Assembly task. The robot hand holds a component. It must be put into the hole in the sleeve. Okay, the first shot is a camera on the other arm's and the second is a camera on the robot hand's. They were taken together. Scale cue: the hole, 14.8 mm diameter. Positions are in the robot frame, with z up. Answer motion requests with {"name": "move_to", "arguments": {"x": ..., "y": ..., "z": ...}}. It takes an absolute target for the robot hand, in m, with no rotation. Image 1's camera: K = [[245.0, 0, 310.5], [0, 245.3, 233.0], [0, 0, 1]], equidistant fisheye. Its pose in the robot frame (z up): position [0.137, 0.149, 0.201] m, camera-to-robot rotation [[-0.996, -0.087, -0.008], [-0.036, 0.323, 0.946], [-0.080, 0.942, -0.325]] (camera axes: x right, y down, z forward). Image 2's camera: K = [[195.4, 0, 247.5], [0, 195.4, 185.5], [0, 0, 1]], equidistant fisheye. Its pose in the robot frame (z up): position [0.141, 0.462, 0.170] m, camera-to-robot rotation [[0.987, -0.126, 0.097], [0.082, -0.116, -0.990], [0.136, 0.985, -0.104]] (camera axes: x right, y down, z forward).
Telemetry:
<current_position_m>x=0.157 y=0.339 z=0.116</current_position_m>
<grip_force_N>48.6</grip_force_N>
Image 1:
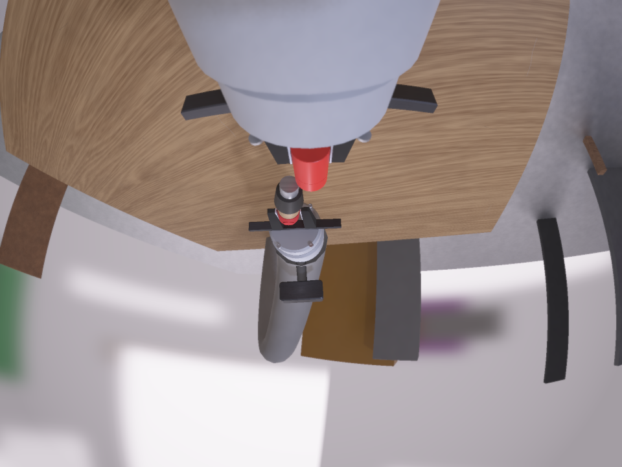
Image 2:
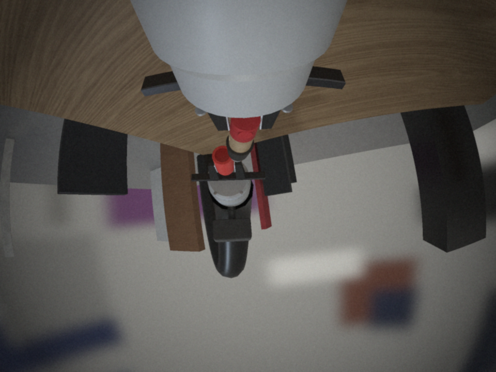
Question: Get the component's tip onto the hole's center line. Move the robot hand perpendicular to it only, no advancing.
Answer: {"name": "move_to", "arguments": {"x": 0.143, "y": 0.338, "z": 0.112}}
